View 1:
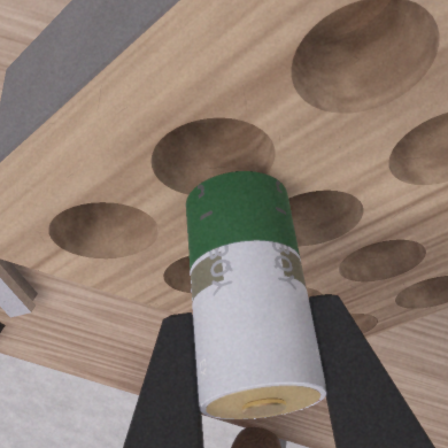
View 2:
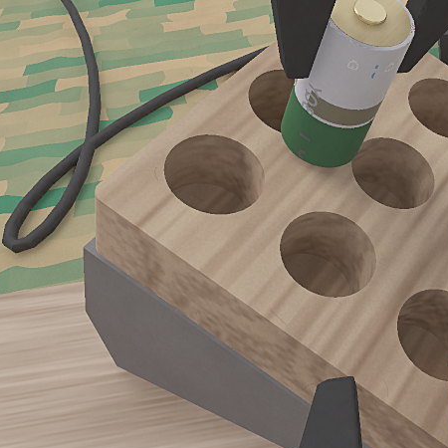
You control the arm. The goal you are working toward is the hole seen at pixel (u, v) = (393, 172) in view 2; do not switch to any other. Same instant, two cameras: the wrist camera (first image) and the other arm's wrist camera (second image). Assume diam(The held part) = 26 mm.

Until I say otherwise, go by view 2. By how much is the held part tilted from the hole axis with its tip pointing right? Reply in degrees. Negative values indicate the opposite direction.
0.0
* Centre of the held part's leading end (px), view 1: (236, 201)
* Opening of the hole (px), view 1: (312, 220)
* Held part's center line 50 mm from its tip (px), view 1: (263, 404)
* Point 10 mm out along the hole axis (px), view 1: (319, 251)
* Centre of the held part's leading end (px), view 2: (320, 135)
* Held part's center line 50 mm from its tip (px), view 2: (369, 13)
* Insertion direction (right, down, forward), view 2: [-0.33, 0.52, 0.79]
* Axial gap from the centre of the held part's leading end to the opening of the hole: 1.4 mm
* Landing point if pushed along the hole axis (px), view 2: (319, 138)
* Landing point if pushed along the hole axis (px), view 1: (236, 196)
